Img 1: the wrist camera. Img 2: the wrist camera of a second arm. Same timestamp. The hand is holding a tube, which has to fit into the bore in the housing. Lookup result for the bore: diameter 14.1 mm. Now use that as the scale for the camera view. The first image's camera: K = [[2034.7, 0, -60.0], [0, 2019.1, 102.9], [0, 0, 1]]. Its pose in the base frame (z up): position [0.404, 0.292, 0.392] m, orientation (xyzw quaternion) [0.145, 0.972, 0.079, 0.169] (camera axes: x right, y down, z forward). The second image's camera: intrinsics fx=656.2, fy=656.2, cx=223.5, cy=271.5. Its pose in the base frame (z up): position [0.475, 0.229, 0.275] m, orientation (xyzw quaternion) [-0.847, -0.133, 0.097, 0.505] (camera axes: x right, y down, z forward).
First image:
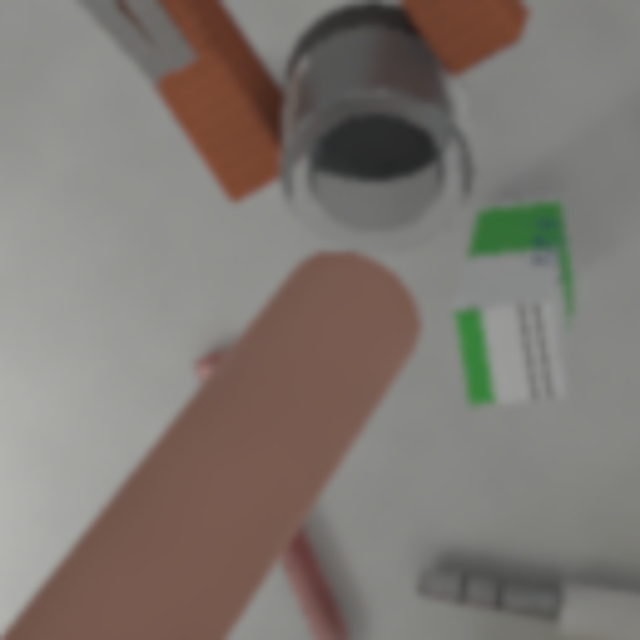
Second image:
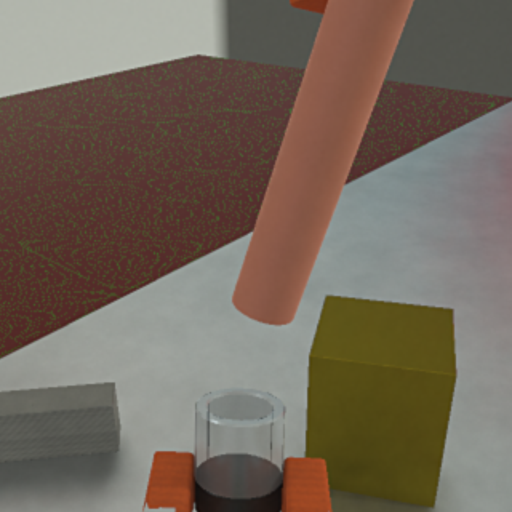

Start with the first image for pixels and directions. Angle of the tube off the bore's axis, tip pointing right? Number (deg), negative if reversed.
20
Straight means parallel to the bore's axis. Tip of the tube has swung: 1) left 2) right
2
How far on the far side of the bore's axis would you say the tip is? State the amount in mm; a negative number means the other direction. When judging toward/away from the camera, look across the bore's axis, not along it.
3.5
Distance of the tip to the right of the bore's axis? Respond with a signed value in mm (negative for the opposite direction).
-2.8
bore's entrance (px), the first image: (375,175)
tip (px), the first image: (350,313)
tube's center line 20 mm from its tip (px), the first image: (273,419)
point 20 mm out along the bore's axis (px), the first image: (379,273)
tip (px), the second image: (263,307)
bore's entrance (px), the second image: (240,405)
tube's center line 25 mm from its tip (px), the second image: (301,198)
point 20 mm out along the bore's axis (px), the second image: (242,315)
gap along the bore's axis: 21.6 mm
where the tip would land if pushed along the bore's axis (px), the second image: (260,403)
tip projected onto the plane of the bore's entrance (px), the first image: (349,205)
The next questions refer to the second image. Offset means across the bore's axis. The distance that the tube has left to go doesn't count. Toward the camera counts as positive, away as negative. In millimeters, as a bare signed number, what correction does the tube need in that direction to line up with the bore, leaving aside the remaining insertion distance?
1.5
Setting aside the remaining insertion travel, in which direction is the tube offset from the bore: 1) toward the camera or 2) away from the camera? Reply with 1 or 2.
2
